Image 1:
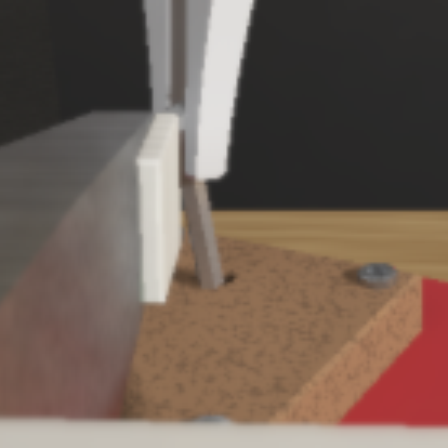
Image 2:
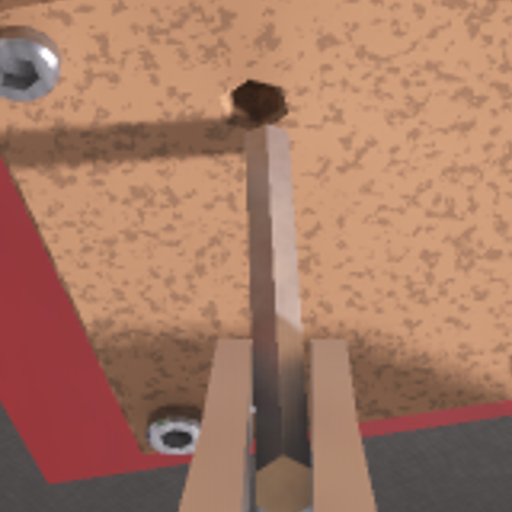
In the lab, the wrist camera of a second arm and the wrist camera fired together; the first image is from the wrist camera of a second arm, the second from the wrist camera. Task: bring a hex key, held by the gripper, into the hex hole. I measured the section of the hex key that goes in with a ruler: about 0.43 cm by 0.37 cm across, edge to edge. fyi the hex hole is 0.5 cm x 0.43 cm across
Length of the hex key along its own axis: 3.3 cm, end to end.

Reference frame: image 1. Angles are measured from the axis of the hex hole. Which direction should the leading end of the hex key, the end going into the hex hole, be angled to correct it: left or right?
left
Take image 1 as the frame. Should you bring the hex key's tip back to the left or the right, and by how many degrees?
The left, 5°
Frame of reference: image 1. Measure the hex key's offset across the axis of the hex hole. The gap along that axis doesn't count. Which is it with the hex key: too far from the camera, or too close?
Too close to the camera, 3.0 mm.
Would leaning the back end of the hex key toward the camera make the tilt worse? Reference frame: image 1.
Yes
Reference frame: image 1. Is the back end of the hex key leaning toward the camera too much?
Yes
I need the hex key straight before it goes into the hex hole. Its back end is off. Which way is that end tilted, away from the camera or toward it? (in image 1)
Toward the camera.
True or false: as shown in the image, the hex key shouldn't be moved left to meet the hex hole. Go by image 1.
True
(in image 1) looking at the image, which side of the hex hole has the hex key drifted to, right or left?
left
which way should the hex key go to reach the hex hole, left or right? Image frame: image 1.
right
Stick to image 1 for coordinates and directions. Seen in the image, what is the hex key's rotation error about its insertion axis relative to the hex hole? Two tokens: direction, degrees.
clockwise 11
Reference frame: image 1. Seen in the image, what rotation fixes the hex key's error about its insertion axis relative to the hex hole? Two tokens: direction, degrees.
anticlockwise 11
